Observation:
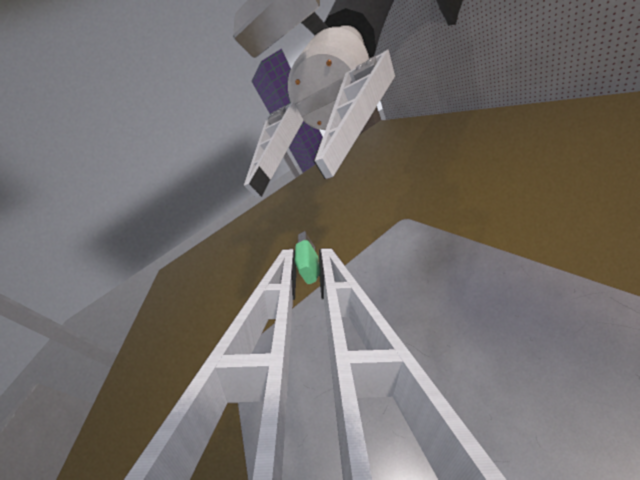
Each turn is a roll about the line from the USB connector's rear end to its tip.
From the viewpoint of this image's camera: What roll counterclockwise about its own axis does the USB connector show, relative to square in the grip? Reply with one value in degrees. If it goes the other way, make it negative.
28
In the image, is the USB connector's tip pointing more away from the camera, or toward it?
away
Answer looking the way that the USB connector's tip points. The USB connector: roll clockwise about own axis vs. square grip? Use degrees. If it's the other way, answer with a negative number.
-28
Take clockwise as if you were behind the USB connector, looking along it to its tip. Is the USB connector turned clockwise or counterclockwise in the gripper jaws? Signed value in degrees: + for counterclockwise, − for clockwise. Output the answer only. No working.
28
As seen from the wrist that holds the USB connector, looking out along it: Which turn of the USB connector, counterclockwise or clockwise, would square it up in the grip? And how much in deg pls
clockwise, 28°
